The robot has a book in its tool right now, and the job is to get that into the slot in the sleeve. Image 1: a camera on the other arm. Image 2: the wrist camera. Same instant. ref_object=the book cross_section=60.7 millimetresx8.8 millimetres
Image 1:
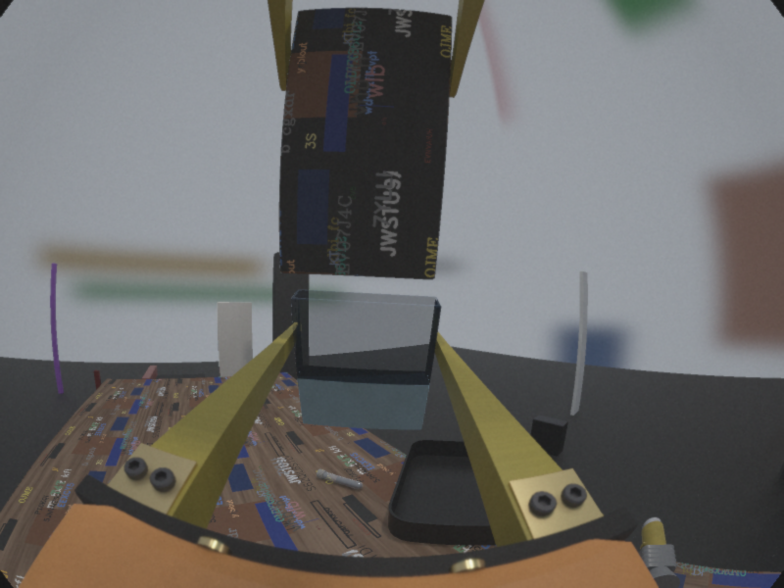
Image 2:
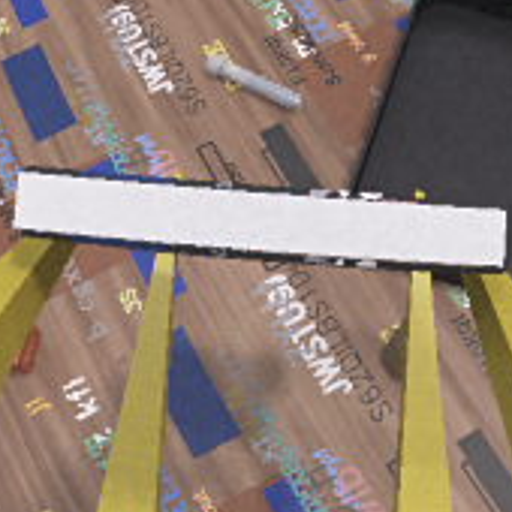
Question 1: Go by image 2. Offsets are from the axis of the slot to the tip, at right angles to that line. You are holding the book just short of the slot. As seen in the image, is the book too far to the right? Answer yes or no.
No
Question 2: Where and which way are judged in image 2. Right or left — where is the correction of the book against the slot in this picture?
Right
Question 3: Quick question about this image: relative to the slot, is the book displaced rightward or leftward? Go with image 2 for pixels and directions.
It's displaced leftward.
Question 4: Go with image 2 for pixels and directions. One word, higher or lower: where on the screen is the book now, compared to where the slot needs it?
lower
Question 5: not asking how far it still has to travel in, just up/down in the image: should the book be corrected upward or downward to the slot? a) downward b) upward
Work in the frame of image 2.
b
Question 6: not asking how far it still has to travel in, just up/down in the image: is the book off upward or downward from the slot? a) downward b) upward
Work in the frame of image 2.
a
